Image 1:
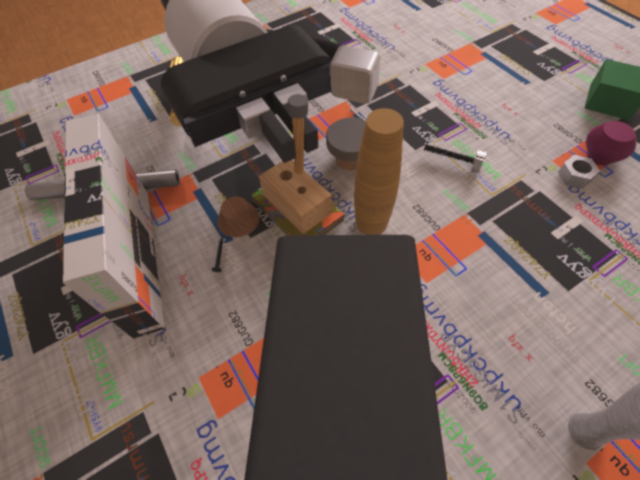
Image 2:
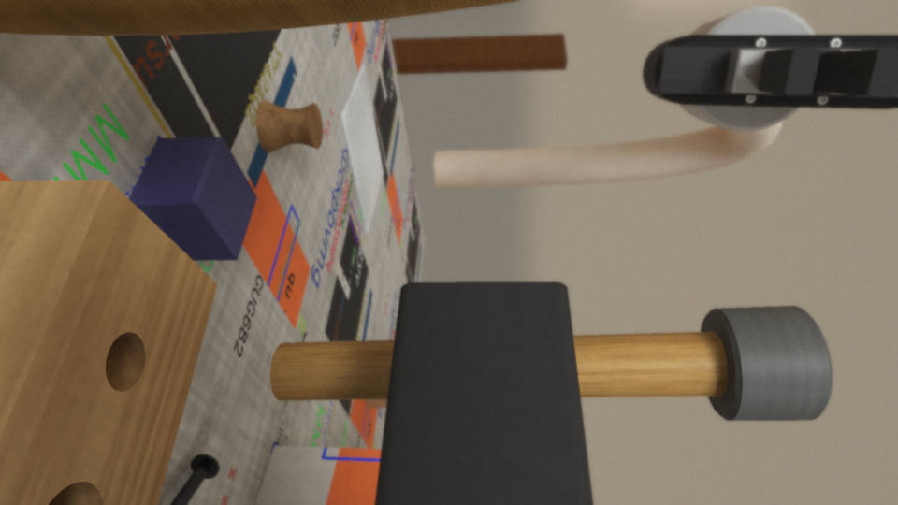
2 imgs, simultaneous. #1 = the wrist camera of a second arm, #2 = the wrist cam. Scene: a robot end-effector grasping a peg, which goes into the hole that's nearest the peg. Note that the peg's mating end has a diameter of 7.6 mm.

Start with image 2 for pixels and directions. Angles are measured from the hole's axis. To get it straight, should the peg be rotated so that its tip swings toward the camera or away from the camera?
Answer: Toward the camera
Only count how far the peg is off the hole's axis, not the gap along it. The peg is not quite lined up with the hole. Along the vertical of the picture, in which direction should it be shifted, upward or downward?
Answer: Upward
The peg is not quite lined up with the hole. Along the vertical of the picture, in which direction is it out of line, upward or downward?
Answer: Downward
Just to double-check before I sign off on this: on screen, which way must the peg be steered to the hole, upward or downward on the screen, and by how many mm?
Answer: Upward, 1 mm
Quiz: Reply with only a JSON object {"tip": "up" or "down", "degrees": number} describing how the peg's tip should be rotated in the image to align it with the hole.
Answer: {"tip": "up", "degrees": 2}
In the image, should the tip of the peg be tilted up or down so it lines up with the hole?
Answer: up
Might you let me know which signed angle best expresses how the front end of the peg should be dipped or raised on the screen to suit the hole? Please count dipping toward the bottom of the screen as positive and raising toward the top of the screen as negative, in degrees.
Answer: -2°
